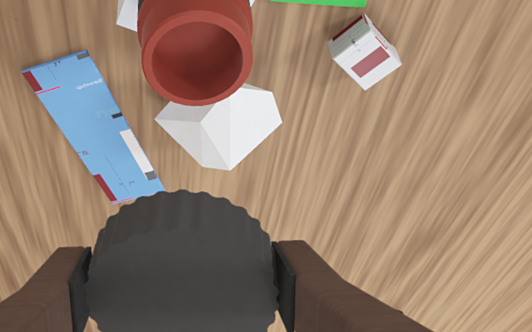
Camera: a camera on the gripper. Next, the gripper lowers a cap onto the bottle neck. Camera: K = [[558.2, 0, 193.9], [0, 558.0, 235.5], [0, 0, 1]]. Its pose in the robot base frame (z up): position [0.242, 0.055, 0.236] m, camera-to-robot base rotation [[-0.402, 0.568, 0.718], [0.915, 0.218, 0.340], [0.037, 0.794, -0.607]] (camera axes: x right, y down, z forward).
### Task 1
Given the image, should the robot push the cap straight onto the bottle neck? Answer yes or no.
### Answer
No. Swing the cap's rear end 4° right and 13° farther from the camera, pivoting on its leading end. Shift the cap 7 mm right and 7 mm farther from the camera. Then push it straight on.
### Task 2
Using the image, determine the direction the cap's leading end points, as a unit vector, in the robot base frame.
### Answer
[0.17, 0.16, -0.97]
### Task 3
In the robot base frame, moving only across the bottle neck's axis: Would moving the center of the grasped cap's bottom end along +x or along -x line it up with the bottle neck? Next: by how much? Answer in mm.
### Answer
+x, 4 mm
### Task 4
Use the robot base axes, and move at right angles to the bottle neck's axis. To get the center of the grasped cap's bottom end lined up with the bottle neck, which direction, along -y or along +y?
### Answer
+y
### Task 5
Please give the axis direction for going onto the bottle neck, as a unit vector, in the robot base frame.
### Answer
[0.00, 0.00, -1.00]
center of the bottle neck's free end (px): (197, 63)
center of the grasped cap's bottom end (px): (184, 263)
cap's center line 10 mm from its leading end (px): (182, 292)
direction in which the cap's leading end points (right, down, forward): [0.04, -0.64, 0.77]
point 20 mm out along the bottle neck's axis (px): (199, 99)
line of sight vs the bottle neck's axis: 35°
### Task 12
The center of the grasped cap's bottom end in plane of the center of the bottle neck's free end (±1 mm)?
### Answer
no
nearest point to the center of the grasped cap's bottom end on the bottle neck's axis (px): (211, 277)
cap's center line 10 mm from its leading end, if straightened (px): (185, 298)
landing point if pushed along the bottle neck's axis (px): (177, 47)
